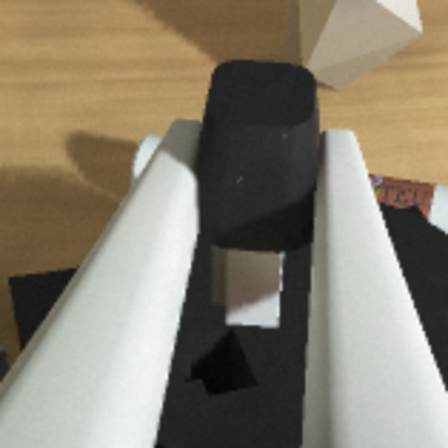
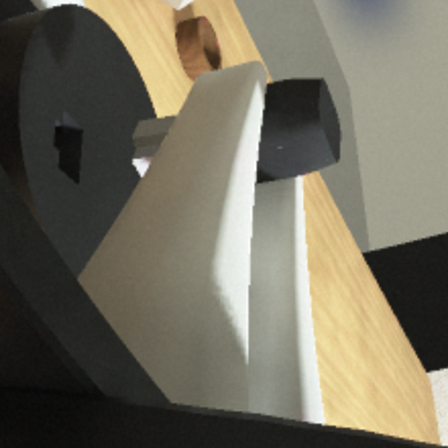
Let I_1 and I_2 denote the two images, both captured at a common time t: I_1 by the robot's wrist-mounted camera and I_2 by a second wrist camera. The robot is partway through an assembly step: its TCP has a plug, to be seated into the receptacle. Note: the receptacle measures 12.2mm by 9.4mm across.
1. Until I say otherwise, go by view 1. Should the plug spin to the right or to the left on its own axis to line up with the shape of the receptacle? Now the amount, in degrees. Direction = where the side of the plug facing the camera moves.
right, 23 degrees
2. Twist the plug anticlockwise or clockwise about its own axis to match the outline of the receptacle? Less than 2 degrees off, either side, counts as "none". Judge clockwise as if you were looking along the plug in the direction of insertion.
anticlockwise
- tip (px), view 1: (255, 294)
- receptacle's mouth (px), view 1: (220, 360)
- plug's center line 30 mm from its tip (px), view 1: (260, 120)
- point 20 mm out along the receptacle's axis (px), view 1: (219, 257)
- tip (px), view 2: (146, 153)
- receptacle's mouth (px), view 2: (71, 147)
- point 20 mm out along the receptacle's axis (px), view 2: (170, 127)
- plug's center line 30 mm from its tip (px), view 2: (306, 124)
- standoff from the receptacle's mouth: 13.2 mm
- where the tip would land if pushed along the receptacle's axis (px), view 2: (83, 165)
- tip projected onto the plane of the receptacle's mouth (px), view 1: (255, 360)
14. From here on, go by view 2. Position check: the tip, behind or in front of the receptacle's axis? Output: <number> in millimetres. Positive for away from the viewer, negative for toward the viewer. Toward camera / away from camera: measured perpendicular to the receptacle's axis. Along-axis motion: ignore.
3.1
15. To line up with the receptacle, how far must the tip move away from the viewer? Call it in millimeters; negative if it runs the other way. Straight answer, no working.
-3.1
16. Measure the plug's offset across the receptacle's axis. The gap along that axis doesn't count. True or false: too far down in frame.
True
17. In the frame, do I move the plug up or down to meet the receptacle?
up
